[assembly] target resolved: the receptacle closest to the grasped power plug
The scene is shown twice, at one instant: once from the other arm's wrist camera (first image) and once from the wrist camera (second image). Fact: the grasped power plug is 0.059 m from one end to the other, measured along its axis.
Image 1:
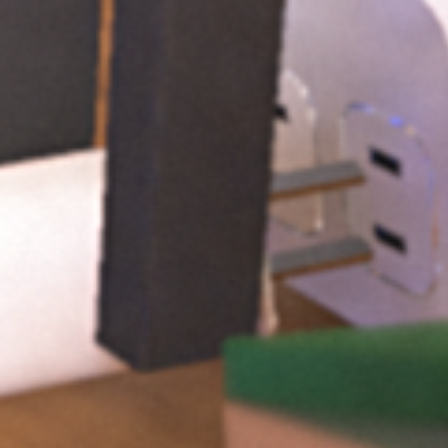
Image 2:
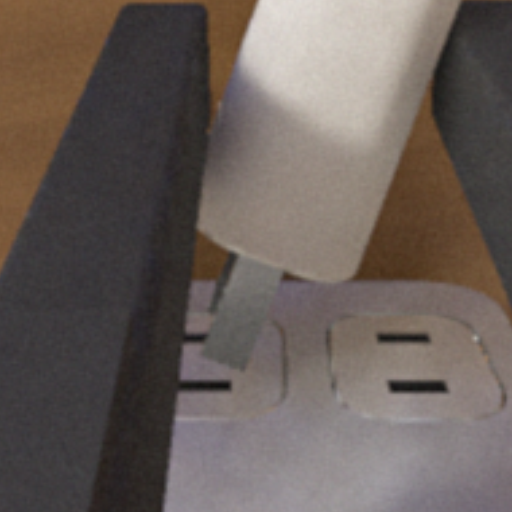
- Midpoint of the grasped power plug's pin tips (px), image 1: (366, 209)
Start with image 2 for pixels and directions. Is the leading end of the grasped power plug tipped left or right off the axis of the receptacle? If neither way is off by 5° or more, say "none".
Left
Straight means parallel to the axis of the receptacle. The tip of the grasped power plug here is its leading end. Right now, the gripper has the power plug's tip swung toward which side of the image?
Left
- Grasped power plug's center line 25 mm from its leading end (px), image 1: (200, 242)
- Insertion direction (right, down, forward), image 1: [0.75, -0.31, 0.59]
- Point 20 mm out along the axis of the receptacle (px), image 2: (203, 220)
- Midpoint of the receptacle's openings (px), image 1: (387, 201)
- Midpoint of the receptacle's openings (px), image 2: (205, 360)
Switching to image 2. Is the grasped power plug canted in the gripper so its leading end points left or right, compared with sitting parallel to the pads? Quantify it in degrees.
21° left
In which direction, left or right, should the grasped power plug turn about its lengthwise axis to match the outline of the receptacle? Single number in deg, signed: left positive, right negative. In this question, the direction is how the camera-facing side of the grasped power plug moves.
1
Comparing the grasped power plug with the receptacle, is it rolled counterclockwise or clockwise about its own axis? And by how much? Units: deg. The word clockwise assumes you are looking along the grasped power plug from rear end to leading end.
1° counterclockwise
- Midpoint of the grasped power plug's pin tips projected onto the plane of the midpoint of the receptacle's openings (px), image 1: (377, 205)
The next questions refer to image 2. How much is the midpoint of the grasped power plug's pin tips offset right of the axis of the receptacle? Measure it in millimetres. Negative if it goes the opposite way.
2.6
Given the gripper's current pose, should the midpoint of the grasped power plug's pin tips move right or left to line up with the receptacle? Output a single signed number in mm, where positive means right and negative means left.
-2.6
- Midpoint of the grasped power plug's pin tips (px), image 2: (224, 339)
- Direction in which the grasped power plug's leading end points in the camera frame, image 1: [0.94, -0.19, 0.30]
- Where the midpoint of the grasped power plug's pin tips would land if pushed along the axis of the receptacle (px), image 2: (224, 354)
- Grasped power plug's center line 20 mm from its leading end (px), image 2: (273, 209)
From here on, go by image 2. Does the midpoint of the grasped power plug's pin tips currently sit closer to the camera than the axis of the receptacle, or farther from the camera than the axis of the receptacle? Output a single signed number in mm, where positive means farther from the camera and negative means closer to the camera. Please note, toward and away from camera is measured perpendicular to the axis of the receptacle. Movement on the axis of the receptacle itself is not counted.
1.4
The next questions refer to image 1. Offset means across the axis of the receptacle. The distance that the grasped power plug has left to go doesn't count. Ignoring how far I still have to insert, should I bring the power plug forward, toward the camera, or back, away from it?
I should bring it forward.
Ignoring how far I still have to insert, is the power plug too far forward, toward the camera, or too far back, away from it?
It's too far back.
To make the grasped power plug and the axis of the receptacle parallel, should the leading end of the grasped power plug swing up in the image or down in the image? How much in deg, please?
9° up
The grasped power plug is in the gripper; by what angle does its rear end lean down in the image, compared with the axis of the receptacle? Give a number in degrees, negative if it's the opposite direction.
-9
